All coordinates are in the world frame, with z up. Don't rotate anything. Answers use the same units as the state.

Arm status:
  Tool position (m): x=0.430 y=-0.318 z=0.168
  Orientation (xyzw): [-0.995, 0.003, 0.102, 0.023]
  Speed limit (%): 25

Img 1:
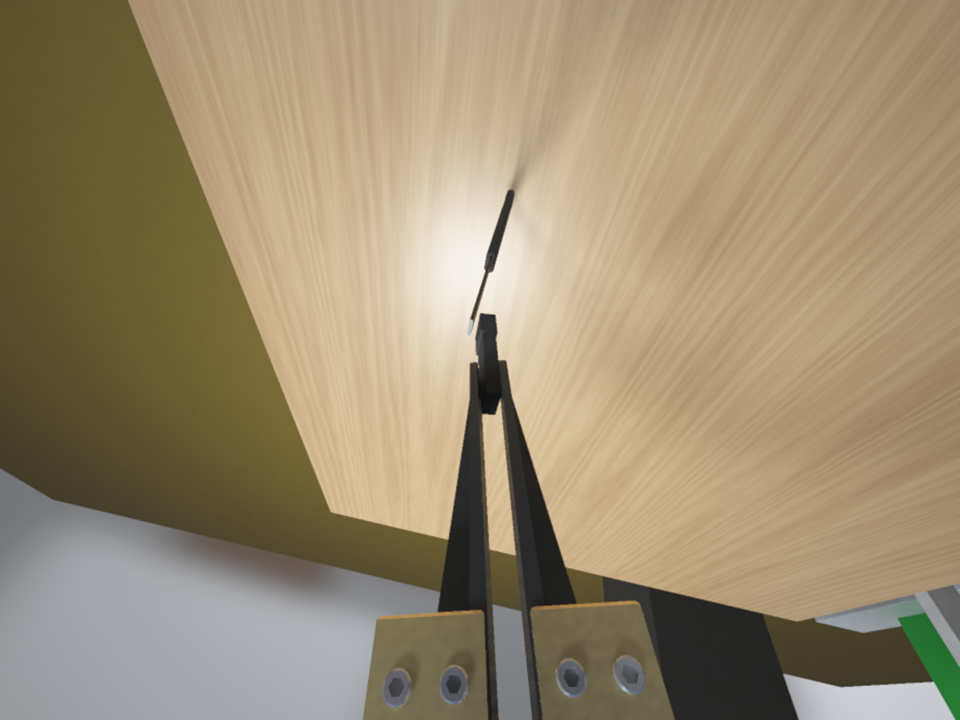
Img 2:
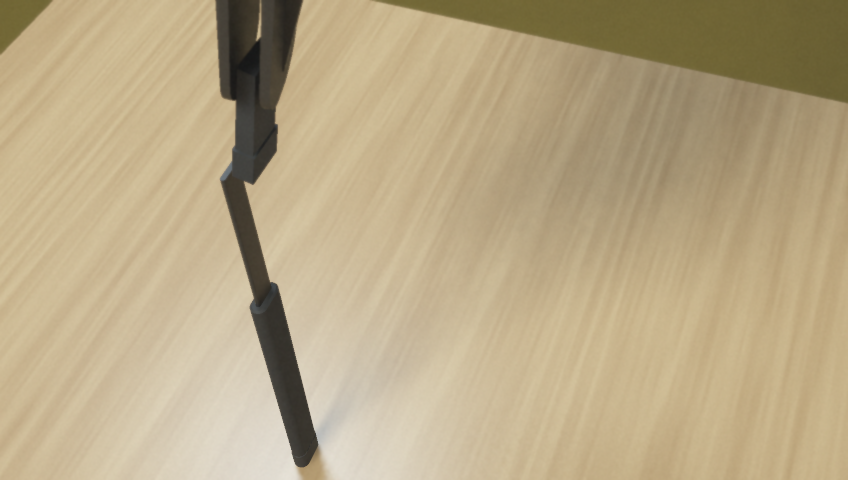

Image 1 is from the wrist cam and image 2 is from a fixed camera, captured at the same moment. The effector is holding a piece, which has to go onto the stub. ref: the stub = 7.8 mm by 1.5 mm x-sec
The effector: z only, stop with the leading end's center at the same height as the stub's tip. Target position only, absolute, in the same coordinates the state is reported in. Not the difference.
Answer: x=0.430 y=-0.318 z=0.167
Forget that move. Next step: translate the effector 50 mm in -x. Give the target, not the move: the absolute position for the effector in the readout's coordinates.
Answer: x=0.380 y=-0.318 z=0.168
